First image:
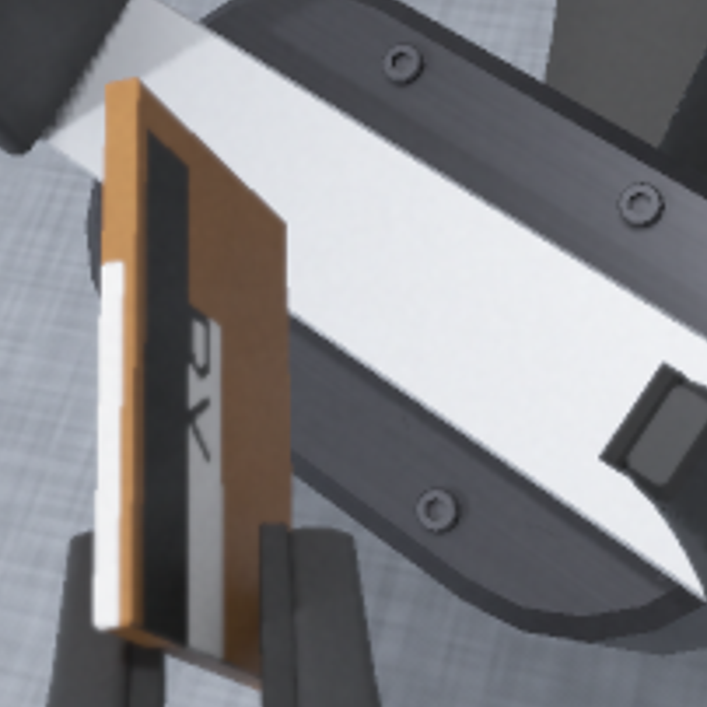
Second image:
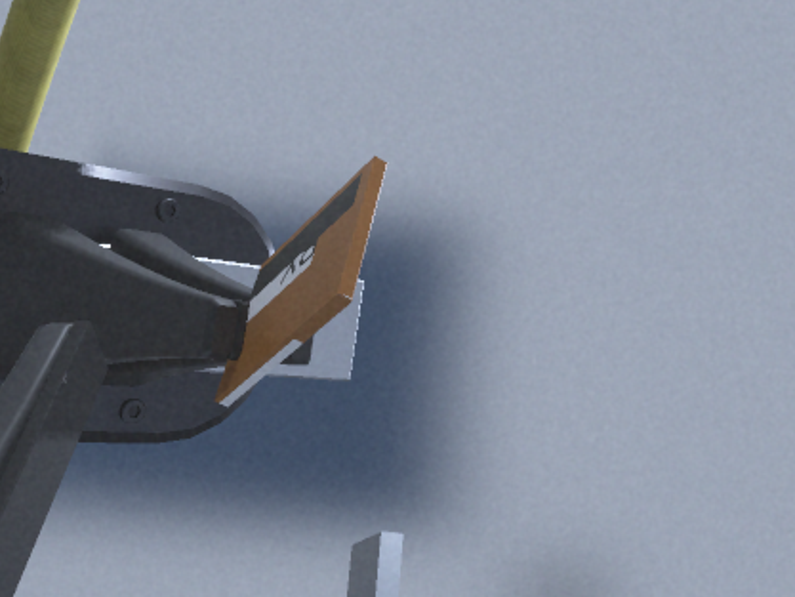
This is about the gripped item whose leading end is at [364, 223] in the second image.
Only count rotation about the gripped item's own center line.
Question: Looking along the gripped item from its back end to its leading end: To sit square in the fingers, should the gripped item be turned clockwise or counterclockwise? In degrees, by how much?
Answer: Clockwise, 23°
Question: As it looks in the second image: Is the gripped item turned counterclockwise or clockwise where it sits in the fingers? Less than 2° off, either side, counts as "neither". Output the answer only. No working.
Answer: Clockwise
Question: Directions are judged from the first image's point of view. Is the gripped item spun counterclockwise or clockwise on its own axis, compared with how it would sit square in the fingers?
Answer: Counterclockwise
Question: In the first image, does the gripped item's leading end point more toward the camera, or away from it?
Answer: Away
